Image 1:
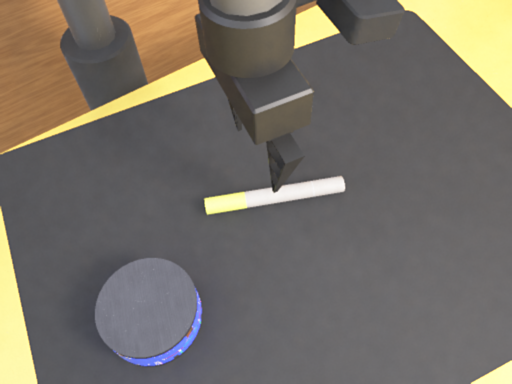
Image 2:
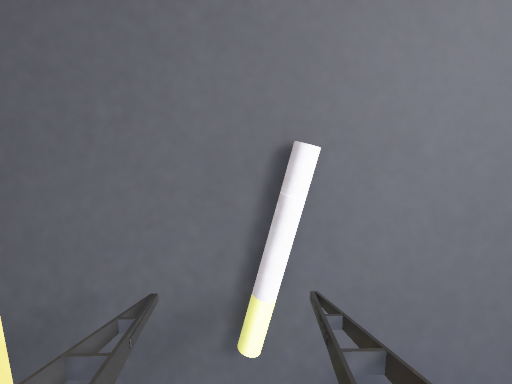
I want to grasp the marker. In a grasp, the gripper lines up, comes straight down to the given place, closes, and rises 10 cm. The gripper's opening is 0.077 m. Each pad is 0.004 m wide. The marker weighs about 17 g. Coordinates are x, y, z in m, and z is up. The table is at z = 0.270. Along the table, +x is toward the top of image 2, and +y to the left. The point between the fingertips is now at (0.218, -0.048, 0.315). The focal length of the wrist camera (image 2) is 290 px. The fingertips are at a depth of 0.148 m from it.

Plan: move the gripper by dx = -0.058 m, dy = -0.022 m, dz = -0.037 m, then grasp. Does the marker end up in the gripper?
Yes.

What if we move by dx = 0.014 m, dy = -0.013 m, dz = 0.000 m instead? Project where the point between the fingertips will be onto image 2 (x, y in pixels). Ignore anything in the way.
(259, 270)

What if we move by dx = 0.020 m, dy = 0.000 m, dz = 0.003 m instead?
(233, 261)
